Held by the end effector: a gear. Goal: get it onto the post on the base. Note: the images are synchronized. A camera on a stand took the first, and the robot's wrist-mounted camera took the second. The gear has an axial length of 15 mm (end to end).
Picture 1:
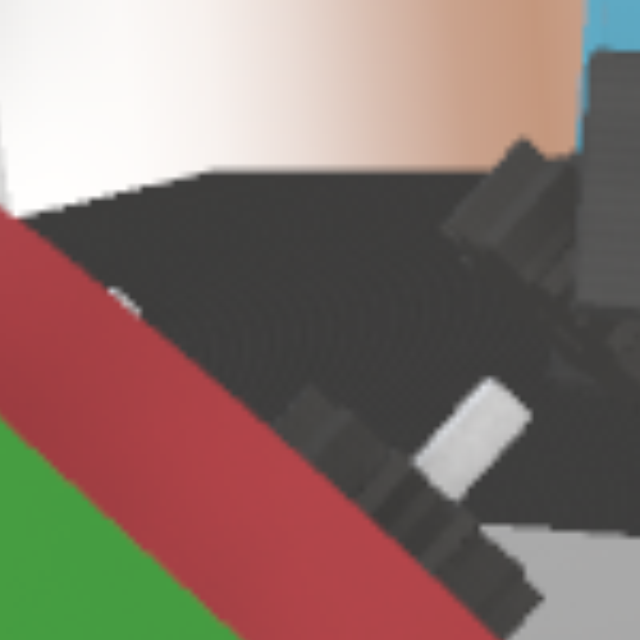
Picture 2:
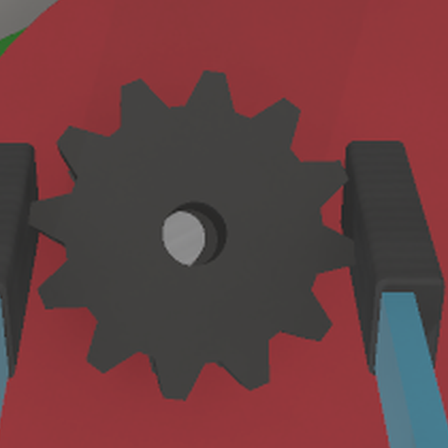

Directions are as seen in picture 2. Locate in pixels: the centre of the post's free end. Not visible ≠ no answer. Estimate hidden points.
(178, 237)

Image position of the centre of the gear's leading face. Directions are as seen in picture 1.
(559, 330)

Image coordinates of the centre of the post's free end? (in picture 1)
(508, 398)

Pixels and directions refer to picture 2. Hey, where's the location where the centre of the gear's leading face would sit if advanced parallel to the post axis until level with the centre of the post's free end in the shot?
(186, 243)

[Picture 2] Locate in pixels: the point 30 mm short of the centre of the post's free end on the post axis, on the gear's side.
(181, 224)

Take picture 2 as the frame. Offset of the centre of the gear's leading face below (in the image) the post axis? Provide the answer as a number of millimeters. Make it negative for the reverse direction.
0.8

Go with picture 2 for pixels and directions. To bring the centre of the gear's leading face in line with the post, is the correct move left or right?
left

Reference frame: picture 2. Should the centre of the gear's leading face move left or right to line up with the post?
left

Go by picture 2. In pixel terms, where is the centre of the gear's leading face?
(188, 239)

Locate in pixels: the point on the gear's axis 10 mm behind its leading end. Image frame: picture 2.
(192, 235)

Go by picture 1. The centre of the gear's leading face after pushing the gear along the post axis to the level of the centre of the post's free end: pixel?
(504, 392)

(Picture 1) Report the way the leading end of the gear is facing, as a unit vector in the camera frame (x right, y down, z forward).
[-0.66, 0.75, -0.08]

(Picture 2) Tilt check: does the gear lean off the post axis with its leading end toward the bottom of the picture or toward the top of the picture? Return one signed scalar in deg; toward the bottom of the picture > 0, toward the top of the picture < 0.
0

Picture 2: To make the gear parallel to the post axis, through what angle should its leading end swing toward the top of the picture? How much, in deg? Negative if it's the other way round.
0

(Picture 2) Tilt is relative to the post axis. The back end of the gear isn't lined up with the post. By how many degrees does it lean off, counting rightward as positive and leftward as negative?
+2°

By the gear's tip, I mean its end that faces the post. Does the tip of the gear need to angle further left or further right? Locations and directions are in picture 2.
Further right

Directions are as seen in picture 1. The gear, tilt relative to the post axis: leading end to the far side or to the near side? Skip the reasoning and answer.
far side
